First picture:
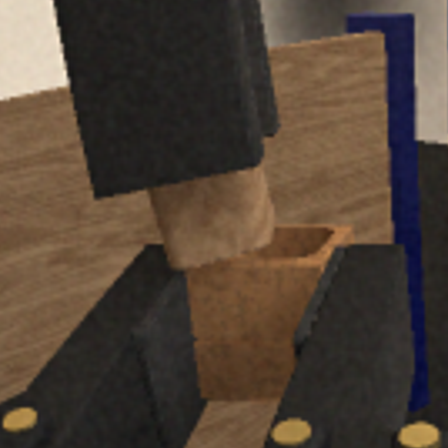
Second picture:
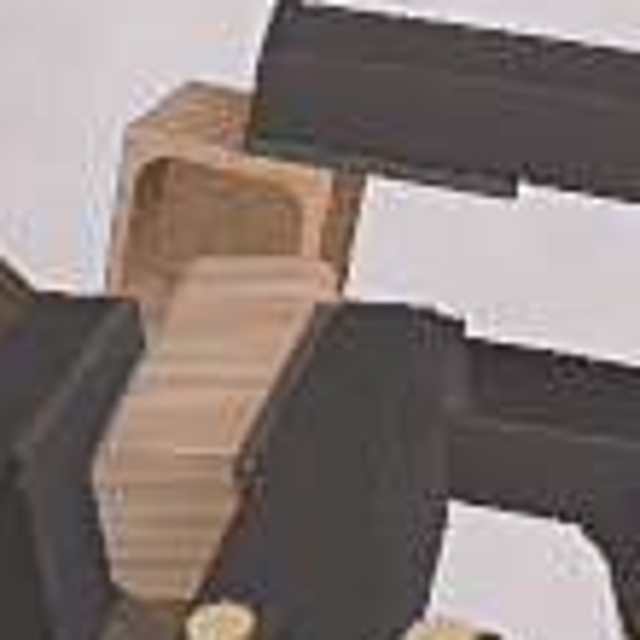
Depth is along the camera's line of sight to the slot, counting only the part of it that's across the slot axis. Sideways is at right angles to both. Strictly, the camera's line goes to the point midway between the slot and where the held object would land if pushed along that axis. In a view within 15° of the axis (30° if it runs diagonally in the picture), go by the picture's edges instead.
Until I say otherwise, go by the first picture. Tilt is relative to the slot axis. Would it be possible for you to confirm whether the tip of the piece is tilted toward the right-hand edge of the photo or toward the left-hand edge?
It is tilted toward the right-hand edge.
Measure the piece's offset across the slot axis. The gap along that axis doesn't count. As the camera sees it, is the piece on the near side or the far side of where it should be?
the near side
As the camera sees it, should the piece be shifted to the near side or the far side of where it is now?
the far side
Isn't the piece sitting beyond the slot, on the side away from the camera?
No
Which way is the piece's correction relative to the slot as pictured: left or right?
Right
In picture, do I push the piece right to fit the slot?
Yes
